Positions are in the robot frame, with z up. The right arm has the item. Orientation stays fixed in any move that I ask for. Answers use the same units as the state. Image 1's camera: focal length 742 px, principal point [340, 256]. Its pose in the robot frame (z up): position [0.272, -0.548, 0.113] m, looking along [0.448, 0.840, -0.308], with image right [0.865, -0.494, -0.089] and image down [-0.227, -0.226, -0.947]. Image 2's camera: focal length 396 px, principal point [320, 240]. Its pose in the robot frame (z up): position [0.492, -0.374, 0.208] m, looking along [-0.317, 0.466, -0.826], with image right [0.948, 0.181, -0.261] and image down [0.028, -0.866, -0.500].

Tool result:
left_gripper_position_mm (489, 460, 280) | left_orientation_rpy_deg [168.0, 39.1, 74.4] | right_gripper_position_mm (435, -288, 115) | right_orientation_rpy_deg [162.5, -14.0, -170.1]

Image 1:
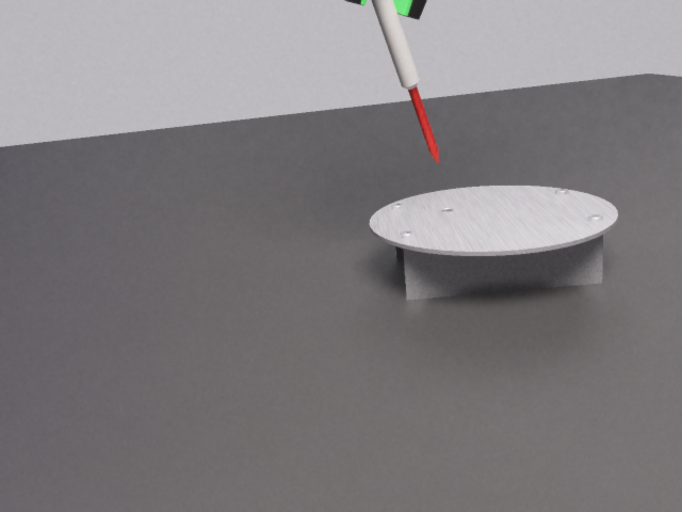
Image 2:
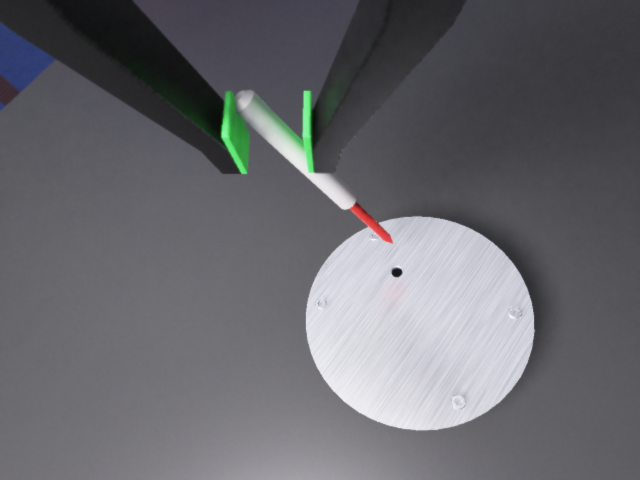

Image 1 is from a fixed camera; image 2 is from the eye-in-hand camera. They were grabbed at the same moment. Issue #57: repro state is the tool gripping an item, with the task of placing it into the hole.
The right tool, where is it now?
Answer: (435, -288, 115)

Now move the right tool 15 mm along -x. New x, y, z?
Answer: (420, -288, 115)
